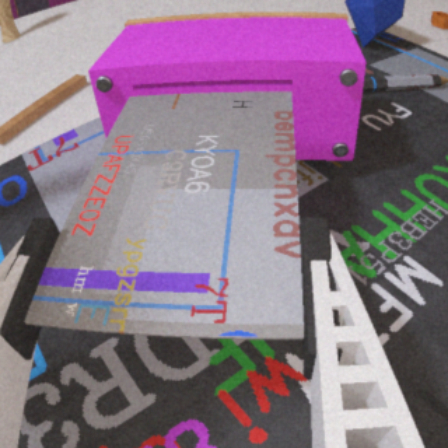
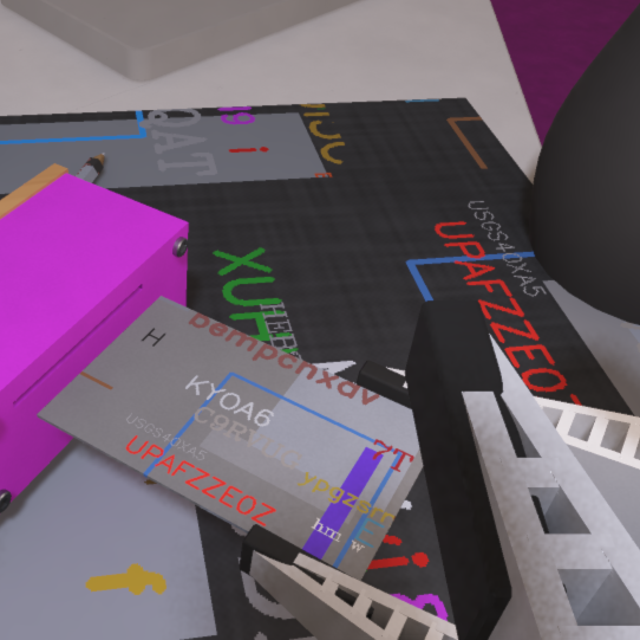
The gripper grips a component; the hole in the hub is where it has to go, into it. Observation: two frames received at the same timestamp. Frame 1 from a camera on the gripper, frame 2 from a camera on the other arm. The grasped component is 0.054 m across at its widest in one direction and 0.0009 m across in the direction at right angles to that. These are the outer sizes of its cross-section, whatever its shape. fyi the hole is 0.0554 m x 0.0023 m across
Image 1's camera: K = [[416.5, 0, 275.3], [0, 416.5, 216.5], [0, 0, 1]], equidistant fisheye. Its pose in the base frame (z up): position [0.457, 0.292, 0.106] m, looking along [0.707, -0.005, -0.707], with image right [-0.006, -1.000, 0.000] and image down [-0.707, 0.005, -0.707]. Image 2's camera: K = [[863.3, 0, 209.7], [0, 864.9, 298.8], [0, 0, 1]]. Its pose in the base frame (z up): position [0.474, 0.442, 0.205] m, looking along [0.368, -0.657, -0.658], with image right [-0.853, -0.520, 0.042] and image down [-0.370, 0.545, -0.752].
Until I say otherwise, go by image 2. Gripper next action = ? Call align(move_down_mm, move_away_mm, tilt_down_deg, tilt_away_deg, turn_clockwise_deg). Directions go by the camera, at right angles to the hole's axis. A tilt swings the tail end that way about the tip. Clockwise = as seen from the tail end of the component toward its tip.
align(-0.1, -0.4, 0, 0, 0)
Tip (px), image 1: [208, 93]
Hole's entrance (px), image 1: [210, 83]
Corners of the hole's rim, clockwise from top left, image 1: [132, 84], [292, 79], [292, 85], [133, 90]
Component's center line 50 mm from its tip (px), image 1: [180, 197]
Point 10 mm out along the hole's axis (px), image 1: [206, 97]
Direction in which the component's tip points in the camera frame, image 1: [0.00, -0.71, 0.70]
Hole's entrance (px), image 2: [83, 341]
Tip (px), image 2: [103, 351]
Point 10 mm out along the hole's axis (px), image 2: [113, 356]
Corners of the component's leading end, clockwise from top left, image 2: [39, 410], [157, 298], [157, 300], [40, 413]
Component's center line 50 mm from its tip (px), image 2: [266, 433]
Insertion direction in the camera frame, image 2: [-0.85, -0.37, 0.37]
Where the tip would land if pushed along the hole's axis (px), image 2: [83, 341]
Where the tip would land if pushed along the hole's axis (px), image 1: [211, 84]
